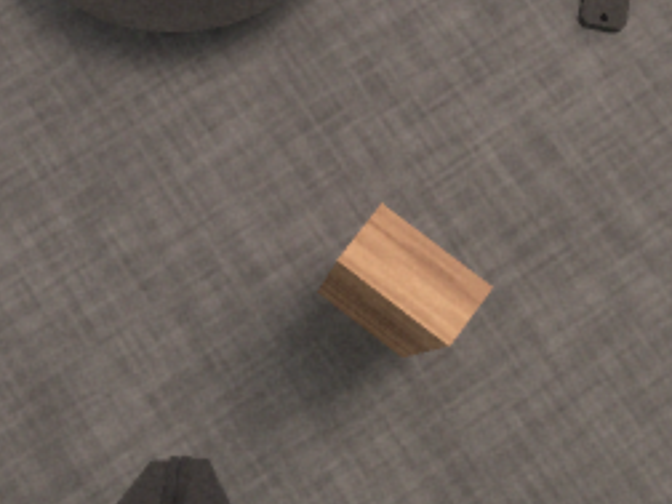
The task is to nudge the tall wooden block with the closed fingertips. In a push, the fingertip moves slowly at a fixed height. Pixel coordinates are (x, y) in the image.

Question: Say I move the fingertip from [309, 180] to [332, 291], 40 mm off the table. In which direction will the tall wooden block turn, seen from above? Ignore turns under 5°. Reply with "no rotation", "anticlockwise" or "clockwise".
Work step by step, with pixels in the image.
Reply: In the image, it goes mostly down.
The center of mass is at [393, 290]. Projected to the push's height, it's at [398, 286].
The push's line passes left of the center of mass.
Pushing down, left of the center of mass, turns it counterclockwise.
Answer: anticlockwise
